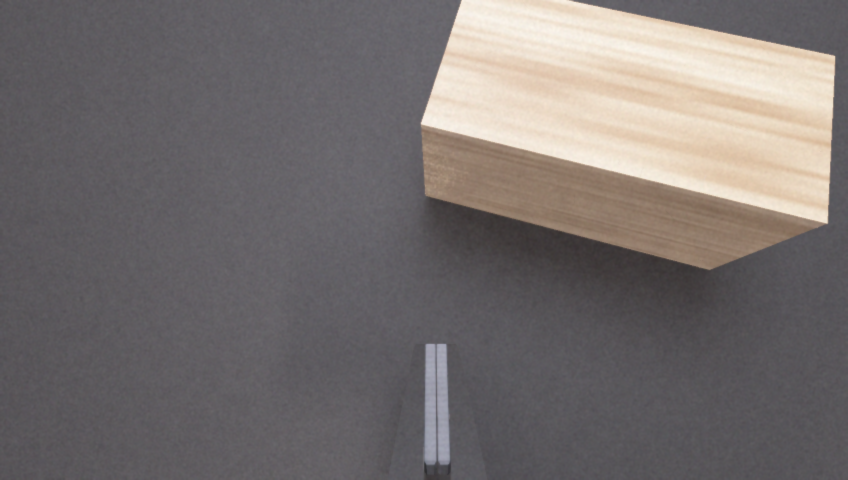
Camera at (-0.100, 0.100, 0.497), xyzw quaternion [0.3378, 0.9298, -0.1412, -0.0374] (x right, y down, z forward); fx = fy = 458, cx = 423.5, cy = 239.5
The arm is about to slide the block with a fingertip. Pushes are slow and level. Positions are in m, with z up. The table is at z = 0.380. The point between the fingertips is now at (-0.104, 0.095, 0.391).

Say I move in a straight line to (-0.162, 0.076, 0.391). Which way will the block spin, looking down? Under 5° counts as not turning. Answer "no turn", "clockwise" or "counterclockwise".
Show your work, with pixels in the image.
The push goes from (436, 349) to (563, 141).
In the image, it goes mostly up.
The center of mass is at (598, 136). Projected to the push's height, it's at (588, 151).
The push's line passes left of the center of mass.
Pushing up, left of the center of mass, turns it clockwise.
Answer: clockwise

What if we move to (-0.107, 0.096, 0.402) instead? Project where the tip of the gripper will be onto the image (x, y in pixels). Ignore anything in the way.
(453, 338)
